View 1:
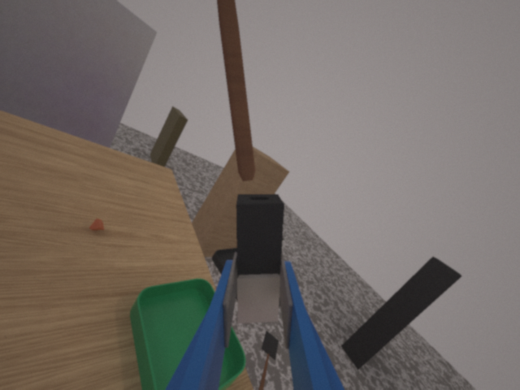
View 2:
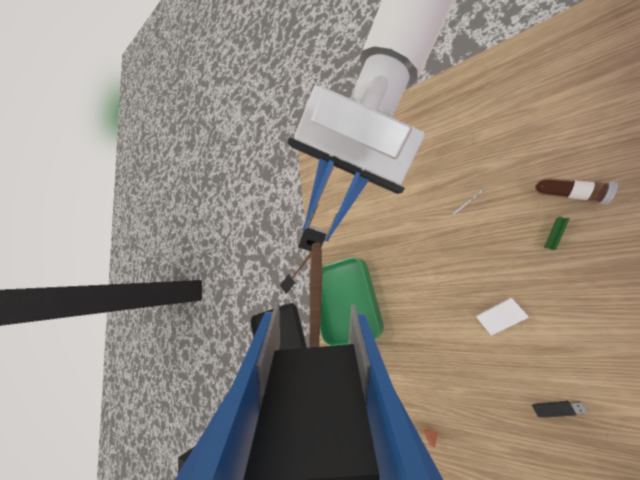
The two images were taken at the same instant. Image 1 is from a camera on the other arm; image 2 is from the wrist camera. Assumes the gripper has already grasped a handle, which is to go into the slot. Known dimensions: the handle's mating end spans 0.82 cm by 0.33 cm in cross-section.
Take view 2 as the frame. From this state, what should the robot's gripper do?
Swing the handle's back end 4.3° to the left and 9.1° toward the top of the picture, pivoting on its leading end. Roll it 24.1° clockwise, as seen from its back end. Move the handle 6.1 mm to the left and 1.0 mm toward the bottom of the picture. Then push it straight in.

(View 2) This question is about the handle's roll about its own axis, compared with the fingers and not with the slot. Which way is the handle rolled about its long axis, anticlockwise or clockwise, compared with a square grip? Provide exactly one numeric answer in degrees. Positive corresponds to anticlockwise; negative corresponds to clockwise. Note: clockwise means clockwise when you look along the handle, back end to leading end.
7.0
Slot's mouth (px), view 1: (259,198)
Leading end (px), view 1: (248,180)
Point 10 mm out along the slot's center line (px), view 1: (259,177)
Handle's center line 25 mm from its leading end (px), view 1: (241,122)
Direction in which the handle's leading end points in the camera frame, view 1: [0.11, 0.98, 0.14]
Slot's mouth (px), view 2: (311,243)
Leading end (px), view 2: (316,243)
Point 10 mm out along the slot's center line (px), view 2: (310,244)
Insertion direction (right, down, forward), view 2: [0.07, -0.14, 0.99]
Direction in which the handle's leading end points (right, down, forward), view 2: [-0.01, -0.30, 0.95]
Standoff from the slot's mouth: 9.1 mm
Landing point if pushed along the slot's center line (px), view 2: (317,242)
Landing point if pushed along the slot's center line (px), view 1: (248,200)

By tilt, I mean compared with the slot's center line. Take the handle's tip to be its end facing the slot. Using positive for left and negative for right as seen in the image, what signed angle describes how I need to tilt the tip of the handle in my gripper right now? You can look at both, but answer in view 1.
7.3°

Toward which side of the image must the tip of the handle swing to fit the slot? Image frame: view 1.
Left
